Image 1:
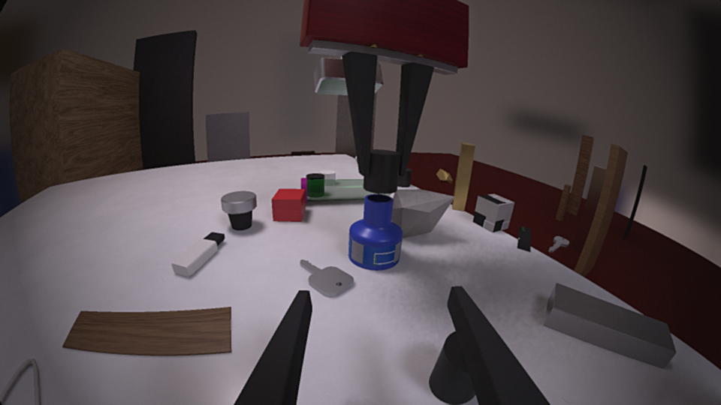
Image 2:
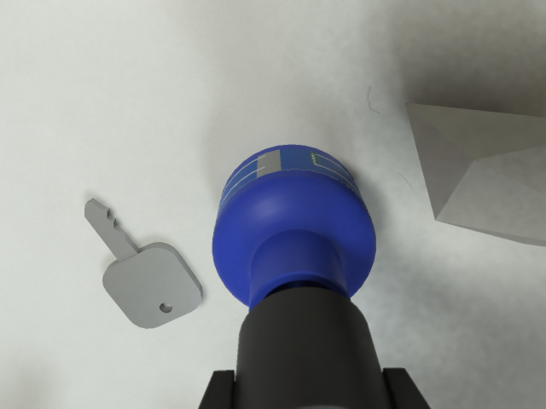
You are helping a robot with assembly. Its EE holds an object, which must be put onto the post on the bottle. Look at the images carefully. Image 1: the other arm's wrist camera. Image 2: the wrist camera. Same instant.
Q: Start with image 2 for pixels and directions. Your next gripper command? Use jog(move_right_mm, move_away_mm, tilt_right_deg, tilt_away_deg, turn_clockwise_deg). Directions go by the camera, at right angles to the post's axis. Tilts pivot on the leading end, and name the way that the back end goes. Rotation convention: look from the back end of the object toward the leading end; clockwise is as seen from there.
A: jog(-0.1, -0.2, 0, 0, 0)
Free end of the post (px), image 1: (379, 198)
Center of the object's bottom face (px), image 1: (380, 188)
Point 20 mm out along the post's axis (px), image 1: (381, 171)
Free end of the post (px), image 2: (300, 316)
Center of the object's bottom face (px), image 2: (304, 340)
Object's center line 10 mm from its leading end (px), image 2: (308, 379)
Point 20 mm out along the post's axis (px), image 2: (308, 391)
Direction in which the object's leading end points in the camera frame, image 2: [-0.01, -0.42, 0.91]
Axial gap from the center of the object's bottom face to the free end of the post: 7 mm
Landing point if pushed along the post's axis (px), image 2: (301, 317)
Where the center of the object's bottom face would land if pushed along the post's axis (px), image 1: (379, 198)
